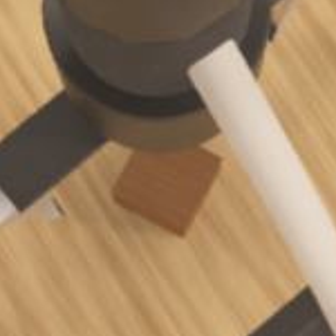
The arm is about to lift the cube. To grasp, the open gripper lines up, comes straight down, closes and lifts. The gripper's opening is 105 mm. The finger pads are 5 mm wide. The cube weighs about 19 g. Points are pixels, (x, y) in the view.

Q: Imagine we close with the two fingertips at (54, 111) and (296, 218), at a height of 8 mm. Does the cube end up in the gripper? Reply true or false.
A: true
